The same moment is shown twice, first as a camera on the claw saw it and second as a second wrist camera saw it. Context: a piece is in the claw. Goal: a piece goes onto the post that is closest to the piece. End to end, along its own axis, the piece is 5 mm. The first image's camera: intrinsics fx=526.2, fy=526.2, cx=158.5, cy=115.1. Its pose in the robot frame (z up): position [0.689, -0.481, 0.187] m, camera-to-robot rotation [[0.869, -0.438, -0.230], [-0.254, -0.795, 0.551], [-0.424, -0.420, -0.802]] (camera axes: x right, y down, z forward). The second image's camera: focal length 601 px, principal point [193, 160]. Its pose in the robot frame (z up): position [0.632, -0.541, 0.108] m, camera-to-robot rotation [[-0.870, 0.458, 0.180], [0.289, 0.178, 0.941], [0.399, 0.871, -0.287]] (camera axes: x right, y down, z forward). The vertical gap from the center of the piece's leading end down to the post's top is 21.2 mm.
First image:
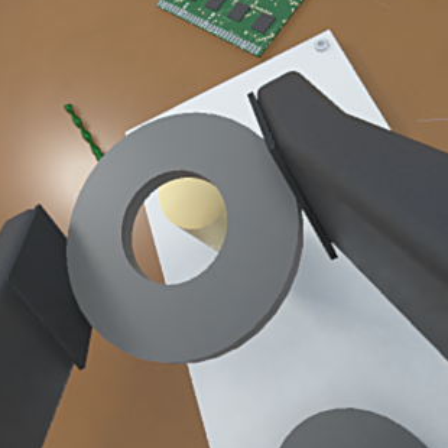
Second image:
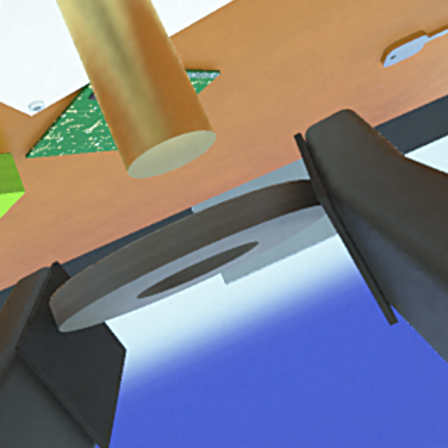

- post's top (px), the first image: [194, 189]
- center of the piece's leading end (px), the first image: [181, 230]
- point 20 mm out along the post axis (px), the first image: [160, 162]
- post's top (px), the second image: [172, 155]
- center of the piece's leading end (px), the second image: [187, 245]
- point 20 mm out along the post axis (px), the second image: [211, 243]
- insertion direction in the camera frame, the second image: [-0.40, -0.87, 0.29]
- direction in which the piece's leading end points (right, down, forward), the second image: [-0.41, -0.87, 0.27]
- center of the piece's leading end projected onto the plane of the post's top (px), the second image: [140, 138]
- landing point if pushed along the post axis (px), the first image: [216, 253]
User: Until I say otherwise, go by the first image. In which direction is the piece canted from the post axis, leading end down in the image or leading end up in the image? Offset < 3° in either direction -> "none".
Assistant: none
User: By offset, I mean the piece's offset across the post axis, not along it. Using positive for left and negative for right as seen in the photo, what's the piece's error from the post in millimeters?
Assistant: -5.1 mm
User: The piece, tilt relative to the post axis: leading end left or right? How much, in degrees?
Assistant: 0°
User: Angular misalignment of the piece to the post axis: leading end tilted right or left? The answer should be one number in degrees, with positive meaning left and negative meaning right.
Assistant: 0
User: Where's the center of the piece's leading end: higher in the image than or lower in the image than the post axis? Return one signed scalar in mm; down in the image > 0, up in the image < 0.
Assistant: +16.3
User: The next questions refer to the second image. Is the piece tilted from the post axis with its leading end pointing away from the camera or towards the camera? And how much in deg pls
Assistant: 1° towards
